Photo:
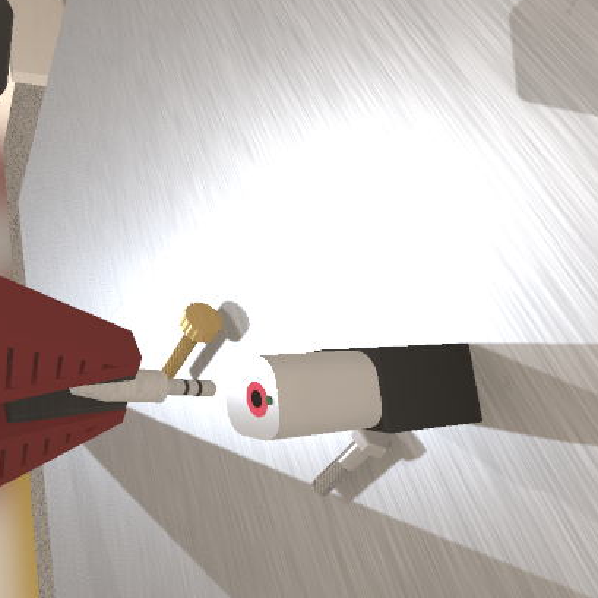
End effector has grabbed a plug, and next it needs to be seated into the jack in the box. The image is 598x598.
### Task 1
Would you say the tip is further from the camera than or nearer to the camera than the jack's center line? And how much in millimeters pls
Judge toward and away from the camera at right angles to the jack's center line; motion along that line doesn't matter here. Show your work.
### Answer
Tip at x=213, y=388, jack at x=256, y=398
Gap along the axis ≈ 10.2 mm
Pushed straight in, it lands at x=251, y=385
Its miss has a component of 3.0 px further from the camera
Scale that way ≈ 2.55 px/mm
Offset = 3.0 / 2.55 = 1.2 mm
Answer: further, 1.2 mm
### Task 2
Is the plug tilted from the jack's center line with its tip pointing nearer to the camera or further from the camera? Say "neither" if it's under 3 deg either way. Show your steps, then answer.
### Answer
If it were straight, the plug would be seen about 59° from end-on
It's seen about 53° from end-on
Its tail end leans 59 - 53 = 6° nearer to the camera, so its tip points further from the camera
Answer: further
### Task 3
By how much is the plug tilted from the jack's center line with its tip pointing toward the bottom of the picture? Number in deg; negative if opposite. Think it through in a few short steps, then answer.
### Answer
Tip at x=213, y=388
20 mm back along its center line: x=135, y=385
If it were straight, that would be at x=131, y=394
The difference has a component of 8.9 px toward the top of the picture
At about 4.88 px/mm, that's 8.9 / 4.88 = 1.8 mm
Its tail end leans asin(1.8 / 20) = 5° that way, so its tip points toward the bottom of the picture
Answer: 5
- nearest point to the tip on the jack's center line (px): x=217, y=402
